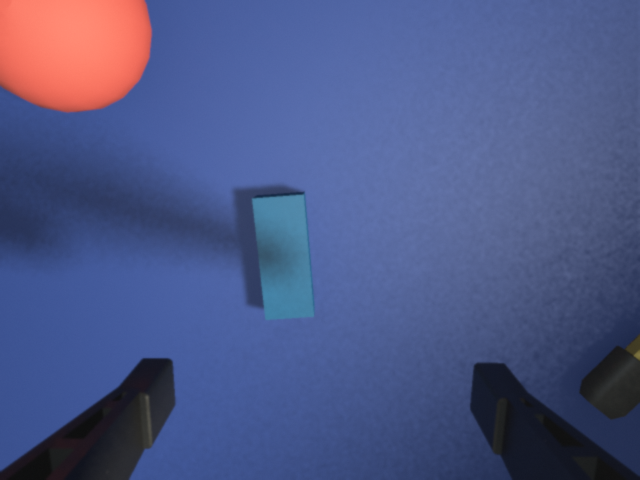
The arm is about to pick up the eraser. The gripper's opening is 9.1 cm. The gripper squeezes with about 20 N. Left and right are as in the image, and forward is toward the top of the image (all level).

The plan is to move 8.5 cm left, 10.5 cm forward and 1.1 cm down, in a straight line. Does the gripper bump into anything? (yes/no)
no

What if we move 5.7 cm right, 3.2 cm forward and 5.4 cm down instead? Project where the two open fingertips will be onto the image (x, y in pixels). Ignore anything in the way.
(351, 243) and (575, 246)

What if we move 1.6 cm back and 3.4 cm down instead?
(206, 374) and (440, 378)

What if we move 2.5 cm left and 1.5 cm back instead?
(100, 425) and (389, 430)

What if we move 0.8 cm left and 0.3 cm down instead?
(152, 377) and (442, 381)

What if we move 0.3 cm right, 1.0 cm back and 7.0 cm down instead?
(232, 322) and (428, 325)

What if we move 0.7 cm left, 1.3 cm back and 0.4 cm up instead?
(149, 427) and (447, 432)

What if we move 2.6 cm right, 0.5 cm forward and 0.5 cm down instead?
(261, 360) and (551, 364)

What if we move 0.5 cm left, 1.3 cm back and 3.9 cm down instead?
(196, 359) and (424, 363)
